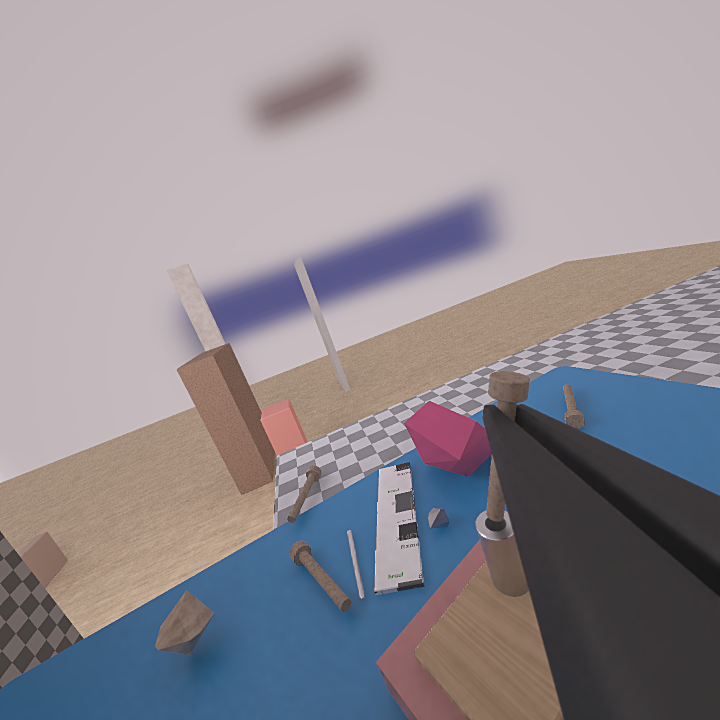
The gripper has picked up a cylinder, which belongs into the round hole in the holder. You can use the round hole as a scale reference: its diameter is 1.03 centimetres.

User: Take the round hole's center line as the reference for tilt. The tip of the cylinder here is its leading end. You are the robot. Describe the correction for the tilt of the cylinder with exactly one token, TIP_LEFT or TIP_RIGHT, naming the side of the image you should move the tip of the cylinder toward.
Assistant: TIP_RIGHT
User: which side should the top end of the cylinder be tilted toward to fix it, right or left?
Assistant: left
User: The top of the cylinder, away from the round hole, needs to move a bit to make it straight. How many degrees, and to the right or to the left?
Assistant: 17.2° to the left
